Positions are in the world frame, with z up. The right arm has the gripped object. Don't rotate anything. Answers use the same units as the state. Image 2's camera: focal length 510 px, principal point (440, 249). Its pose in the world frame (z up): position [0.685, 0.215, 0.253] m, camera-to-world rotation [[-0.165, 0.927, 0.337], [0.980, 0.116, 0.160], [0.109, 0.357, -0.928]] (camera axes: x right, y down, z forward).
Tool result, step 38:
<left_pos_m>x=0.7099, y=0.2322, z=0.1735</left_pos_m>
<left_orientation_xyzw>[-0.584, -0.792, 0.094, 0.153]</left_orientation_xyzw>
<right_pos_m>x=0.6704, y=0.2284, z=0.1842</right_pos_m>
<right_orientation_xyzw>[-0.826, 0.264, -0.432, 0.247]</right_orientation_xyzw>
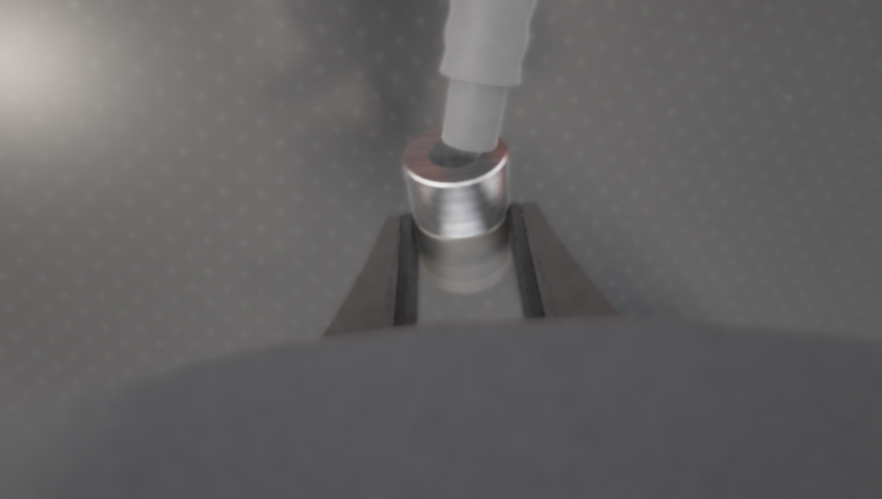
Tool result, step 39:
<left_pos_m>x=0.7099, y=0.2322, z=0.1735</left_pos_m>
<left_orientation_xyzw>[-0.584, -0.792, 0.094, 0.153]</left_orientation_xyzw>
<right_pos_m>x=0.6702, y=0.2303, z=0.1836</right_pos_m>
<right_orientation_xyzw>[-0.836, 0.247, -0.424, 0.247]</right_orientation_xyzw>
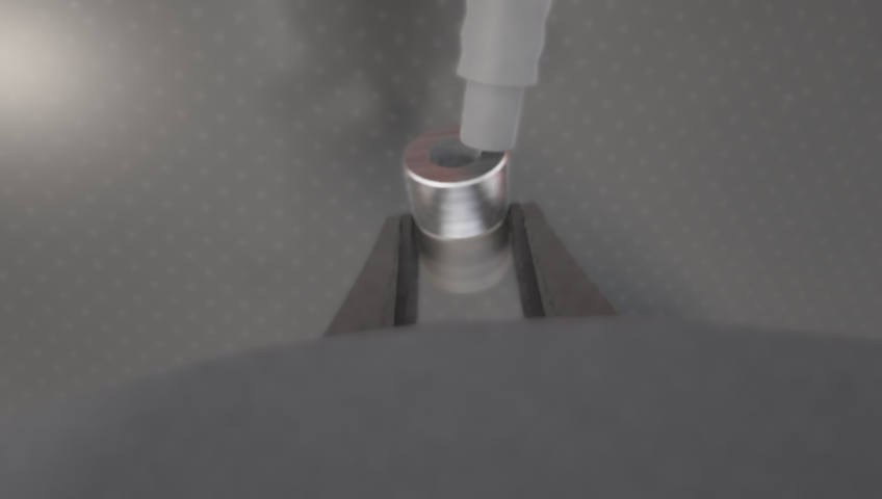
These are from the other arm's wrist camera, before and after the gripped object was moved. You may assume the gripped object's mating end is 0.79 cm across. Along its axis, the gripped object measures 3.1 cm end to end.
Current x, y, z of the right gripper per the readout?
x=0.6702, y=0.2303, z=0.1836

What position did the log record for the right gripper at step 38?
x=0.6704, y=0.2284, z=0.1842
